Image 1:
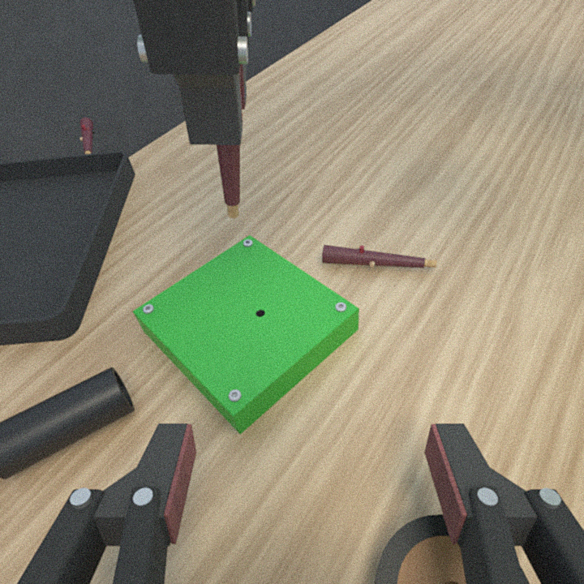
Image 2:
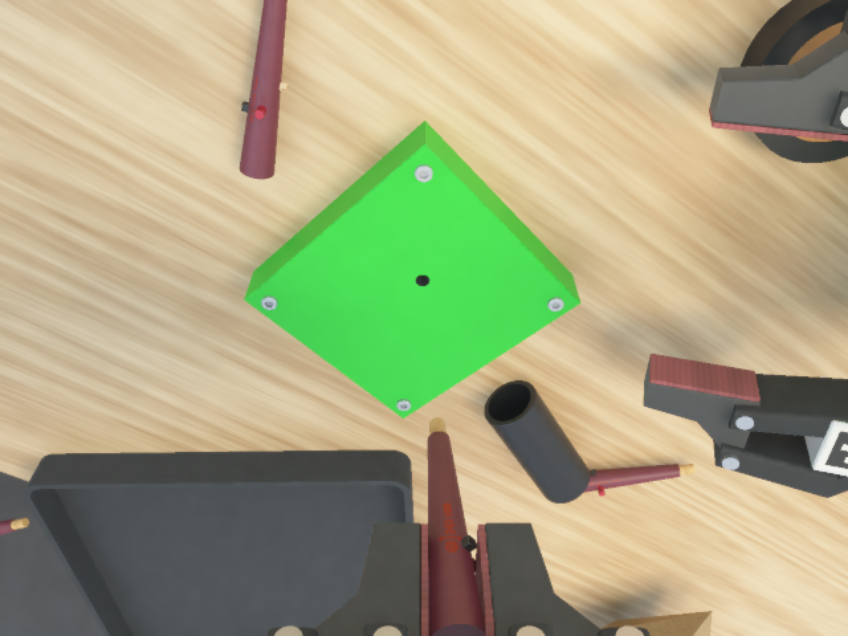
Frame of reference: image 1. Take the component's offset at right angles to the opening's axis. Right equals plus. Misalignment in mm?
-1.8 mm
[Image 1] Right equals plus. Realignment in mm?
1.8 mm
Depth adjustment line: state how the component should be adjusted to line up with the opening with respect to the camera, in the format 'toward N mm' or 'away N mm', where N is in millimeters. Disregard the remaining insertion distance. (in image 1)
away 3.2 mm
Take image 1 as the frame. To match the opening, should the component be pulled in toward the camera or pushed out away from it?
Pushed out
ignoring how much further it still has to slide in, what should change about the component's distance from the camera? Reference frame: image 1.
make it farther
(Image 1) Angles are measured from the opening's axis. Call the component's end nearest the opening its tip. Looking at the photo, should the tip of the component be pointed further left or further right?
It should be pointed further right.
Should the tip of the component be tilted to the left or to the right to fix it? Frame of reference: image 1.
The tip should be tilted to the right.
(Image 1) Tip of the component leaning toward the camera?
No
